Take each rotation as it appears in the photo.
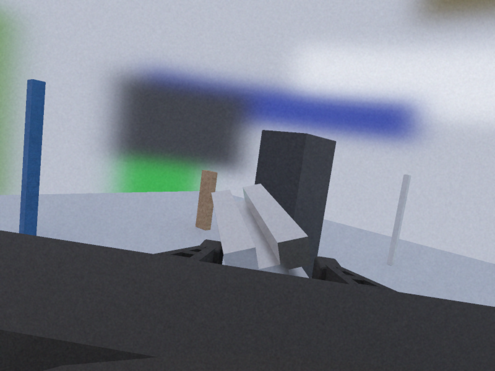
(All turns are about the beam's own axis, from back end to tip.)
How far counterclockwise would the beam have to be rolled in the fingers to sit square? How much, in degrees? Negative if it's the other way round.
-15.6
